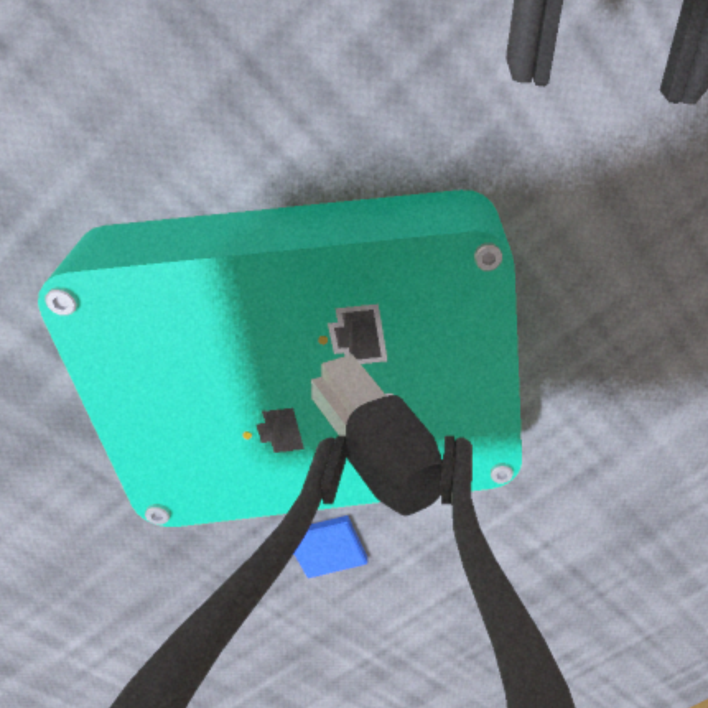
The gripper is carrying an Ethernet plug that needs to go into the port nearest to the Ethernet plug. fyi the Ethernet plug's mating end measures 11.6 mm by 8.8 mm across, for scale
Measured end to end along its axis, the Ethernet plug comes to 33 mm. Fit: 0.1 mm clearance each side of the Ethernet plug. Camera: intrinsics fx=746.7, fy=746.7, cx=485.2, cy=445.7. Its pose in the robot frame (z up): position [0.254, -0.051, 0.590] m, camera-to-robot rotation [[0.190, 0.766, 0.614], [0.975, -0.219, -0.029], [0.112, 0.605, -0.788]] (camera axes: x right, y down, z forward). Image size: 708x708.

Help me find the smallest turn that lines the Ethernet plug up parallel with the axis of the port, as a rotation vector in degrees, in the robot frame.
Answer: [26, -18, 0]
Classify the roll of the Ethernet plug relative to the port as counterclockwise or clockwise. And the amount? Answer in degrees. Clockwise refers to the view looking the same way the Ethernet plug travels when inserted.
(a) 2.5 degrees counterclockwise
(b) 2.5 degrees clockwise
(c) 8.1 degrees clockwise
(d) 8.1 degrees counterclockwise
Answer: c
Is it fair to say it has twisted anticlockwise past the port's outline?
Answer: No
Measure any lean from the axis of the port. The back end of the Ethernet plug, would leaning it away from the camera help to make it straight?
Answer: No
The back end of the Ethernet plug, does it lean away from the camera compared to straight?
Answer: Yes
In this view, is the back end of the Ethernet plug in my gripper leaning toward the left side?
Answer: No
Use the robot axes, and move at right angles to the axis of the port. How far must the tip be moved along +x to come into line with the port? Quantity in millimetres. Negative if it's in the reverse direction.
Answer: 0
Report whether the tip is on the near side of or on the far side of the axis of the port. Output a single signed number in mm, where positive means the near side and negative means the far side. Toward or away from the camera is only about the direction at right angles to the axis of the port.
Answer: -2
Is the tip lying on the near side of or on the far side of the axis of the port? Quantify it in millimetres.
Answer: far side, 2 mm
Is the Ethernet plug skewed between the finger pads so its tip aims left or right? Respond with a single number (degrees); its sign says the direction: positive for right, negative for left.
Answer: -34.8
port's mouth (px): (362, 335)
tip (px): (336, 380)
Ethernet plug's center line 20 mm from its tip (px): (386, 444)
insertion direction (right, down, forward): [-0.11, -0.60, 0.79]
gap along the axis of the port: 16 mm
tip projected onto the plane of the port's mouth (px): (339, 341)
